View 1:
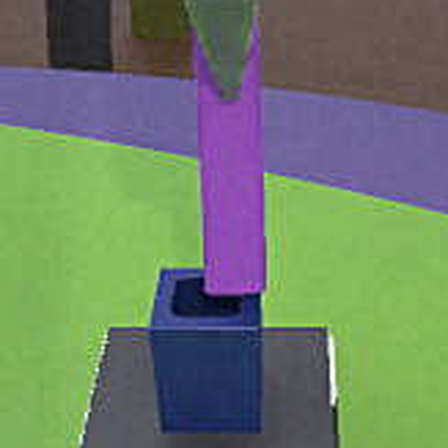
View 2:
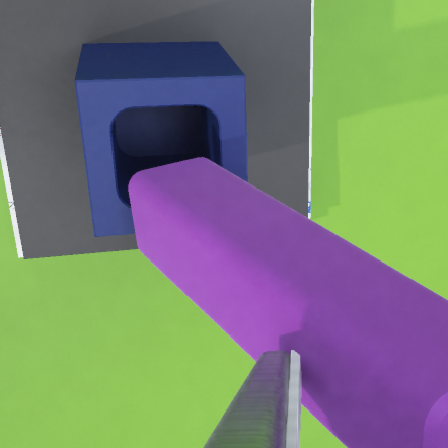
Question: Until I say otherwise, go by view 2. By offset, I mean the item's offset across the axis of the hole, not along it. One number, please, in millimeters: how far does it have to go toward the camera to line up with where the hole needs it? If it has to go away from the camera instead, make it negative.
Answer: +9.6 mm

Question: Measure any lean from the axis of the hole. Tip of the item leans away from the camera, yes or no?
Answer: No

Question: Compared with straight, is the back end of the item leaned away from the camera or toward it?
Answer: Away from the camera

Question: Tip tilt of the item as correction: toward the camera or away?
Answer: As correction, the tip should be tilted 2.4° away from the camera.

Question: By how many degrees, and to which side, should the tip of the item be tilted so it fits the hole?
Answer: 19.7° to the right

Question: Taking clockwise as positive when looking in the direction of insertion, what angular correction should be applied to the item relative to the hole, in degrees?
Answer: 3.2°
